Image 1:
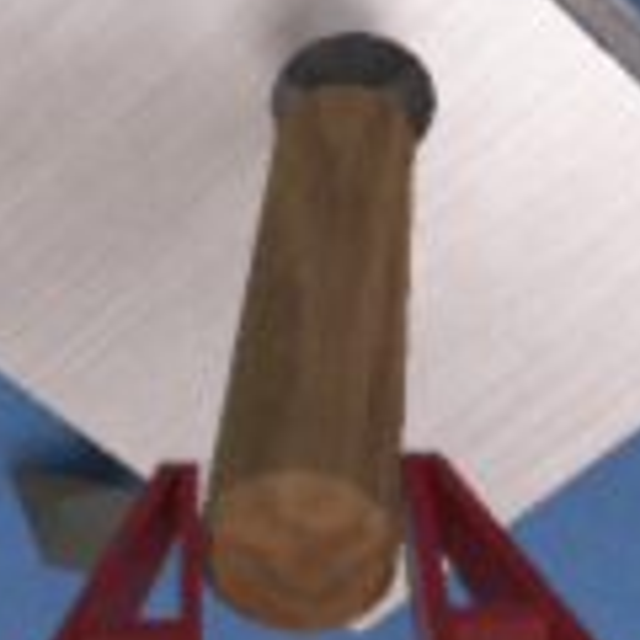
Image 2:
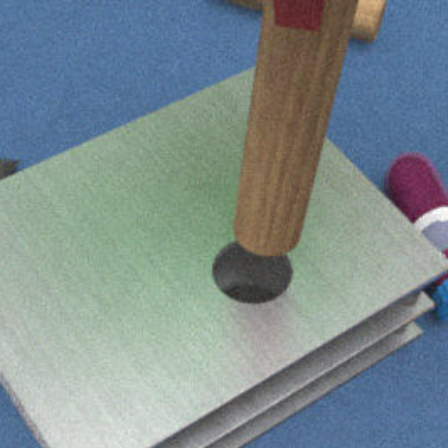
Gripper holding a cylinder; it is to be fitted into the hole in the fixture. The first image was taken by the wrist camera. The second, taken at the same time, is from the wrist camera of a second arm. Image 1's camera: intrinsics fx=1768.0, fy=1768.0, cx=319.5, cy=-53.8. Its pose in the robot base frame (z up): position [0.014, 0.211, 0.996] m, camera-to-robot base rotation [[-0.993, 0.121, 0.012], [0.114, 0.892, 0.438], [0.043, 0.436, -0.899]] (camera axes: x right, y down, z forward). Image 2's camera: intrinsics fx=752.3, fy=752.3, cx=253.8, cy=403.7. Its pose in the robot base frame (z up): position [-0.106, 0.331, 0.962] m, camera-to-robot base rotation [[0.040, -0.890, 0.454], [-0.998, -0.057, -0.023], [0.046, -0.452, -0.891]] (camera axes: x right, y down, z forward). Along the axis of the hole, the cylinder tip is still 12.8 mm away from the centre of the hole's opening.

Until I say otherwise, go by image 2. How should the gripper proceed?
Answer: Tilt the cylinder's tail end 4 degrees left and 6 degrees towards the camera, pivoting on its tip. Move the cylinder 3 mm left. Then slide it straight in.

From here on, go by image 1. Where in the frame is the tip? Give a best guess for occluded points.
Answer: (345, 141)

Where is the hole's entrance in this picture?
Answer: (353, 105)

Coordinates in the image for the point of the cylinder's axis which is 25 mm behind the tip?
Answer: (332, 252)

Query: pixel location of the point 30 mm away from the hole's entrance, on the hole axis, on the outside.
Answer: (369, 242)

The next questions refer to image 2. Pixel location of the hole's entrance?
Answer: (252, 270)

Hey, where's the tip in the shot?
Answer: (266, 235)

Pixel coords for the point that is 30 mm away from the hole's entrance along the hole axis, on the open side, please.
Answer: (258, 190)

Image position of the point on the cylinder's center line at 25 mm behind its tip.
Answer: (281, 153)

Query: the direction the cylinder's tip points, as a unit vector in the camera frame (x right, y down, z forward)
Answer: [-0.13, 0.54, 0.83]

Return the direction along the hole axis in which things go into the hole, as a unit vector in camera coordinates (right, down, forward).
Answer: [-0.05, 0.45, 0.89]

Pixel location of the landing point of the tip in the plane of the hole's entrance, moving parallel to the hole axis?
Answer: (263, 266)

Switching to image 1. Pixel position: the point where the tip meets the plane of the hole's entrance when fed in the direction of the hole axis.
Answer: (339, 87)

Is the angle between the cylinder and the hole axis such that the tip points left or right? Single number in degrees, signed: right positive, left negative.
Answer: 6
